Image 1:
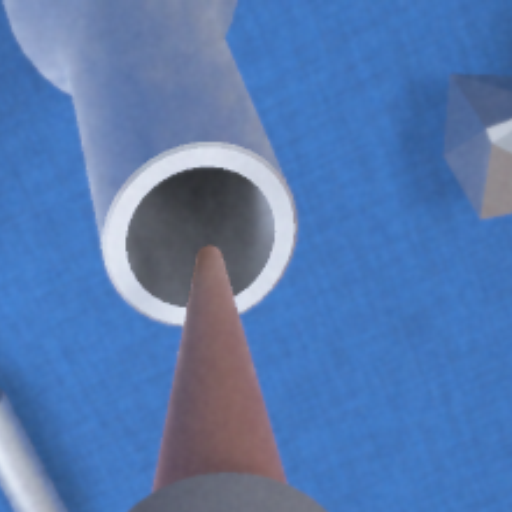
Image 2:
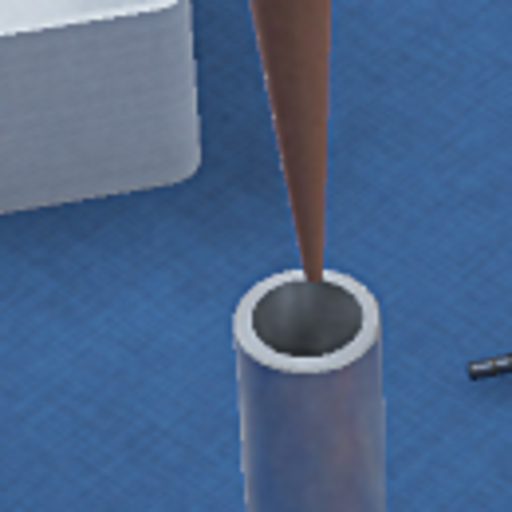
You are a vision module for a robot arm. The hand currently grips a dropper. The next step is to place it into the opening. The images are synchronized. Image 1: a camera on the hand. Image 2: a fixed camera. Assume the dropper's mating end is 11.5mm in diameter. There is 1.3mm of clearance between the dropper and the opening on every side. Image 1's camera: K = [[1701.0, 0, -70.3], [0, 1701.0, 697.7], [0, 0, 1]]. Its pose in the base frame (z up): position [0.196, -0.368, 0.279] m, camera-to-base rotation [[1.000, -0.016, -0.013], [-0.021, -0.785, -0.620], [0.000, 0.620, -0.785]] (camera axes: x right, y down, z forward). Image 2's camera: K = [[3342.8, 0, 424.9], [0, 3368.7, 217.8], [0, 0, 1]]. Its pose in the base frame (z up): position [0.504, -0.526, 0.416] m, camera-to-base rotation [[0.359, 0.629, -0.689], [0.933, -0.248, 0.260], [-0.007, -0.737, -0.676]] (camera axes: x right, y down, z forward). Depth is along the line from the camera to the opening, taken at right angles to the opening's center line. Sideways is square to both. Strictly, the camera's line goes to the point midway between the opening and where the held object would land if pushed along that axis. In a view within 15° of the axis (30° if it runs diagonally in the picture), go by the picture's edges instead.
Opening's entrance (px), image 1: (200, 239)
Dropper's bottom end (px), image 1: (209, 257)
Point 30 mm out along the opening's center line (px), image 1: (246, 391)
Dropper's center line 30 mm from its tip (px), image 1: (216, 419)
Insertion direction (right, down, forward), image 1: [0.00, -0.62, 0.78]
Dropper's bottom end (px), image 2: (313, 276)
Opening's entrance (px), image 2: (307, 318)
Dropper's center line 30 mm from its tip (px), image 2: (296, 73)
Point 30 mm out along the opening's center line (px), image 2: (299, 134)
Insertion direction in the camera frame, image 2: [0.01, 0.74, 0.68]
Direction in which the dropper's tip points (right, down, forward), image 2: [0.05, 0.80, 0.60]
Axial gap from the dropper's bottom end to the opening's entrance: 7 mm
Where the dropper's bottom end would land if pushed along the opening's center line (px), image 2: (315, 315)
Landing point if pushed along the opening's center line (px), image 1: (200, 228)
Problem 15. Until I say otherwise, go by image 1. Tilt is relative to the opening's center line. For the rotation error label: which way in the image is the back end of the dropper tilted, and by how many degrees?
Left, 6°
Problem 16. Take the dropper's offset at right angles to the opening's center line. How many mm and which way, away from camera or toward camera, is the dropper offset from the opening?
1 mm toward the camera.
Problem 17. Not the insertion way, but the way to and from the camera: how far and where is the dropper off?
1 mm too close to the camera
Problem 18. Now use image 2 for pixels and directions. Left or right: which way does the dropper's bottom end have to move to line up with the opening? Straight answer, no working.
Left
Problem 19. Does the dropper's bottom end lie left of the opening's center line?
No
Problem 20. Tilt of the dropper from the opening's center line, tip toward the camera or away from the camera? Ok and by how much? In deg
Toward, 6 deg
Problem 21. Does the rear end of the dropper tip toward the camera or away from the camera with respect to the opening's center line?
Away
